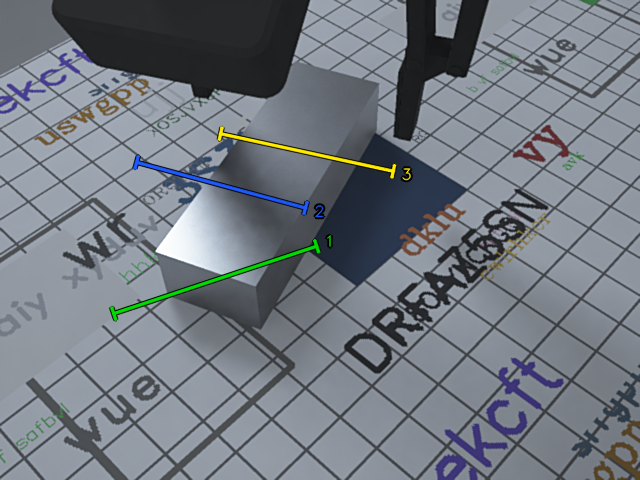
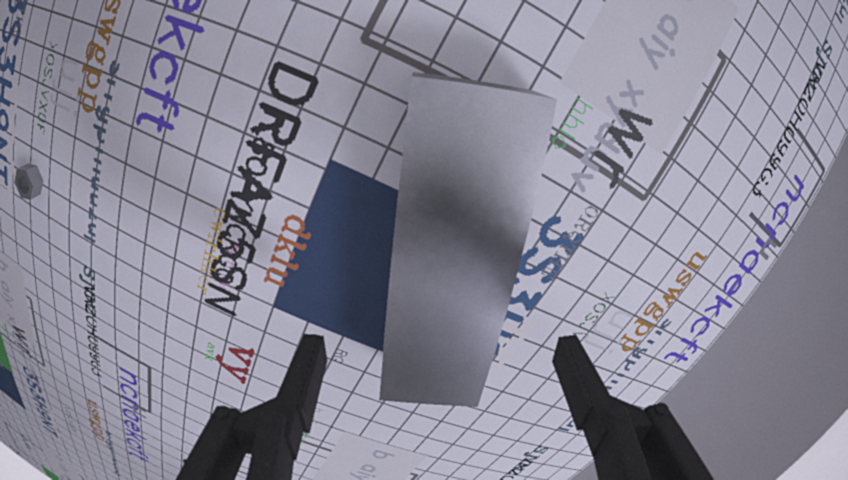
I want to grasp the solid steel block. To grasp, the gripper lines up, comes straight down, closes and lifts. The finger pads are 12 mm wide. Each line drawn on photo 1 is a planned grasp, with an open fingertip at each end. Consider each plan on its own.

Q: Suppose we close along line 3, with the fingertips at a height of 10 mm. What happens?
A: It swings in the fingers, since they grip too far from its center of mass.

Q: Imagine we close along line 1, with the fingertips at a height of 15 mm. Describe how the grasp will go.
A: It slips out as the fingers close.

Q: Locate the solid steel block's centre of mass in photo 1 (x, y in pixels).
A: (279, 183)
